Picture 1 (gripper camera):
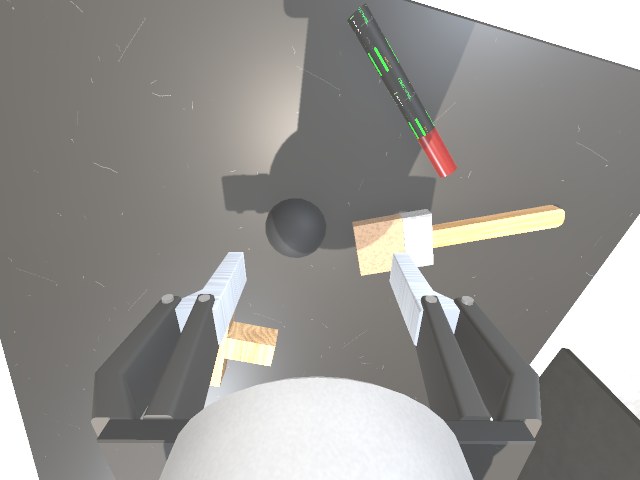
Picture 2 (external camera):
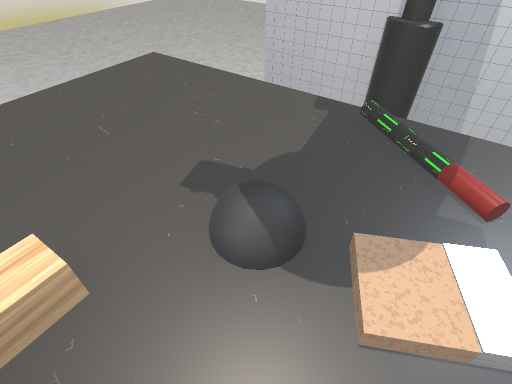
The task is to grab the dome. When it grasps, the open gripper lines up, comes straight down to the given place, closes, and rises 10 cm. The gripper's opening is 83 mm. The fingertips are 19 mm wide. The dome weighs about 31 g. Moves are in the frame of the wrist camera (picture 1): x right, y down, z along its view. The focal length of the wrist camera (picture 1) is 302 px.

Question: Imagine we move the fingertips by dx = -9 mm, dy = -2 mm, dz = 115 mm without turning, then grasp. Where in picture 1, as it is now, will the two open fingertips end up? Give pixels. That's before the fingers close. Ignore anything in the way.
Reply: (265, 253) and (352, 254)

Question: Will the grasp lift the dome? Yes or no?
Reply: No
